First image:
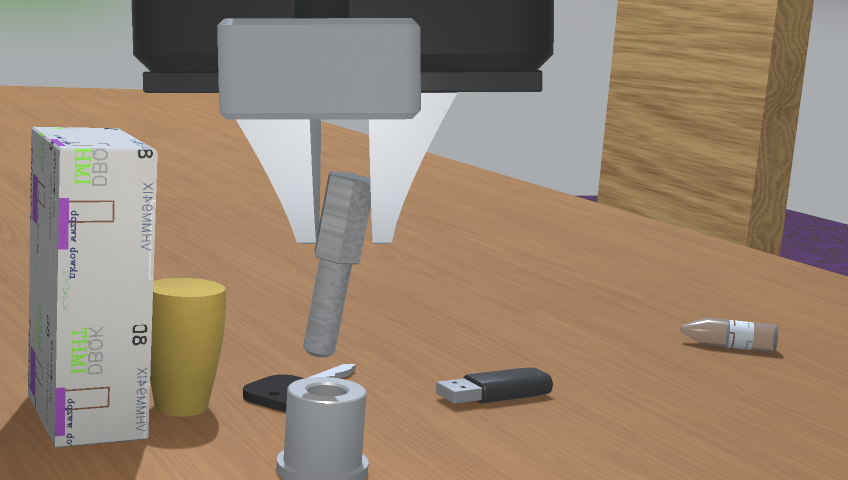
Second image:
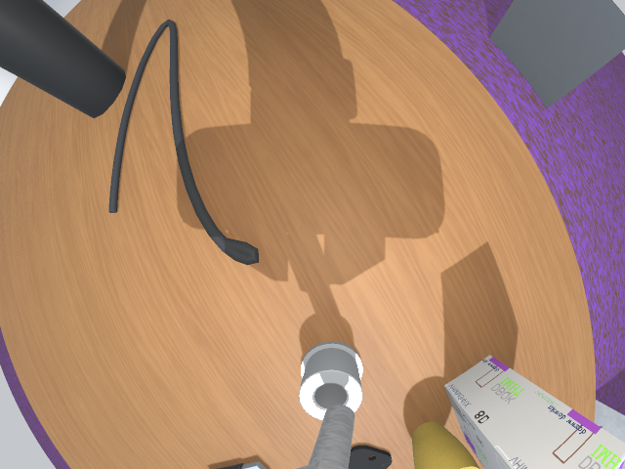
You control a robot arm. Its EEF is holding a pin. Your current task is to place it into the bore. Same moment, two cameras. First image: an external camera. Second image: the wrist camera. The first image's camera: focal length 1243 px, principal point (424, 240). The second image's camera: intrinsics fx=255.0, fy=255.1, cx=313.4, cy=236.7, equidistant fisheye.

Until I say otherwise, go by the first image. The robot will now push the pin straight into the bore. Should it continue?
Not yet. Tilt the pin's rear end 7° left, pivoting on its tip. Shift the pin 0.33 cm right. Then guide it straight in.
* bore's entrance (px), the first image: (327, 389)
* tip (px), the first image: (318, 353)
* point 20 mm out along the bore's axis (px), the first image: (331, 323)
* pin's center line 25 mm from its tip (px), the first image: (333, 271)
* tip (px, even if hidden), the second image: (340, 413)
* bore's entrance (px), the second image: (330, 397)
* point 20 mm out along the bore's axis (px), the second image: (329, 431)
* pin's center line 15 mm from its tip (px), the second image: (333, 442)
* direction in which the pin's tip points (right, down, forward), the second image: [0.20, 0.06, 0.98]
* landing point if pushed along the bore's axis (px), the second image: (339, 397)
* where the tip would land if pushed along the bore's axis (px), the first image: (316, 388)
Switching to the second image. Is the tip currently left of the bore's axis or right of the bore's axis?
right
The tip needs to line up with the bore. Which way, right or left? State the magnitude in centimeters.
0.33 cm left
